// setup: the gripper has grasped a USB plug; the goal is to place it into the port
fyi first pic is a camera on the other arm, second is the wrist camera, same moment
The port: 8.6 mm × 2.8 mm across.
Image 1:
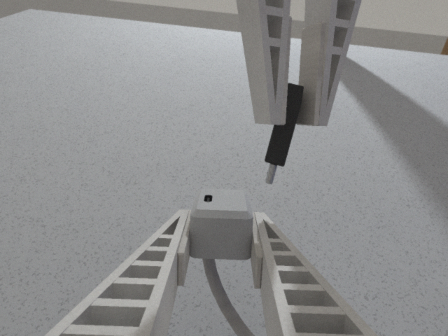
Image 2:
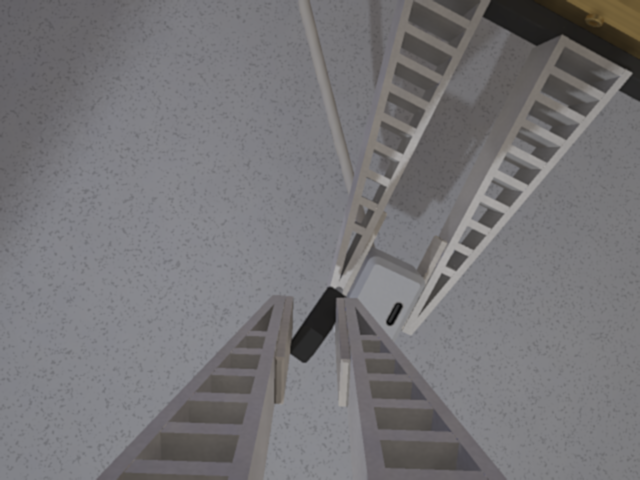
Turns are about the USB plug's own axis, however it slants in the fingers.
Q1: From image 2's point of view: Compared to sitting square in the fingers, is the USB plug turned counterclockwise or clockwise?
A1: Clockwise
